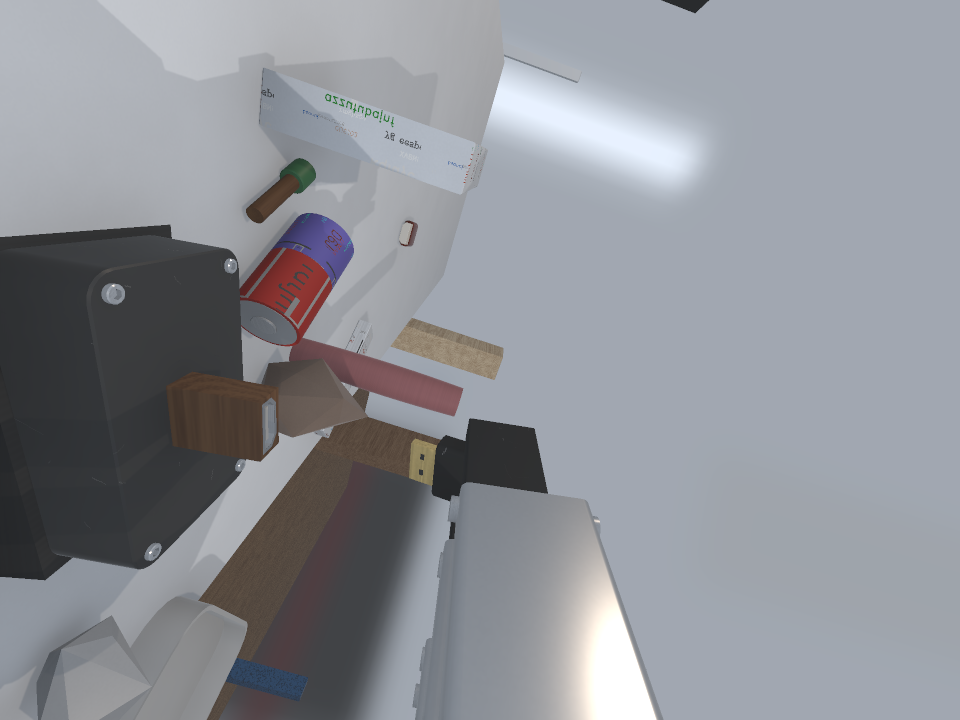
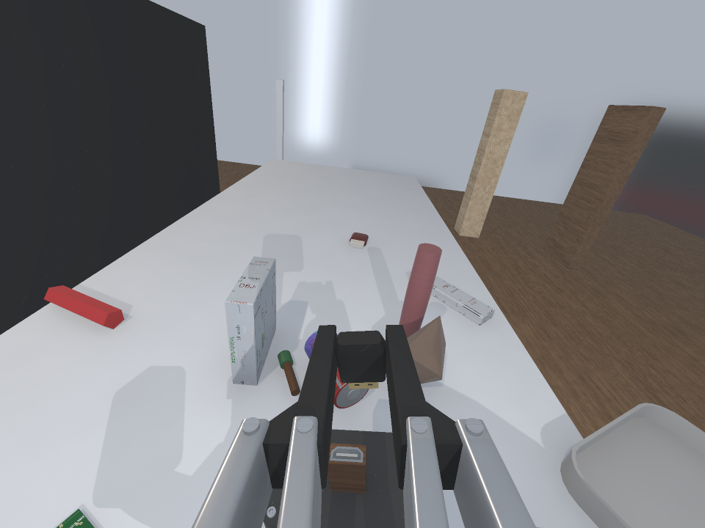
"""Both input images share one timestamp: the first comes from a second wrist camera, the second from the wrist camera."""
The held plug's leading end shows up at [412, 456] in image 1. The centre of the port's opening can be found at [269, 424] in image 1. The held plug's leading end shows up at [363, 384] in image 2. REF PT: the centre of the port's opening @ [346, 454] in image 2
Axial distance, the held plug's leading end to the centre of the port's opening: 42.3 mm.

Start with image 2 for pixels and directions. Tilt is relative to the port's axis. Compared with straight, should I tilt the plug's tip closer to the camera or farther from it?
Closer to the camera.

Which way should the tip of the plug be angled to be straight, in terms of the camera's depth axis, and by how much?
Toward the camera, 14°

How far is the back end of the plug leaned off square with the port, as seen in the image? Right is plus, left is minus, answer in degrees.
-3°

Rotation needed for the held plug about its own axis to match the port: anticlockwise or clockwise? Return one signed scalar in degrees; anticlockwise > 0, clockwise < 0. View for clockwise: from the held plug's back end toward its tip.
-3

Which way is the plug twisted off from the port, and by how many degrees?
Counterclockwise, 3°

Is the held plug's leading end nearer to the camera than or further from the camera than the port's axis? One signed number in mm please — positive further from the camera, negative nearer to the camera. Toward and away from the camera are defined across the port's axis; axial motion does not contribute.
8.0
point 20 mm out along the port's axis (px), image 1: [335, 436]
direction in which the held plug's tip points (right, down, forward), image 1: [-0.94, -0.24, 0.24]
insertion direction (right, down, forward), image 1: [-0.98, -0.18, 0.00]
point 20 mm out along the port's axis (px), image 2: [345, 430]
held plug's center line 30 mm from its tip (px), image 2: [360, 350]
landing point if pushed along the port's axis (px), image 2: [364, 438]
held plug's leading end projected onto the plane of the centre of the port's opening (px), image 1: [284, 433]
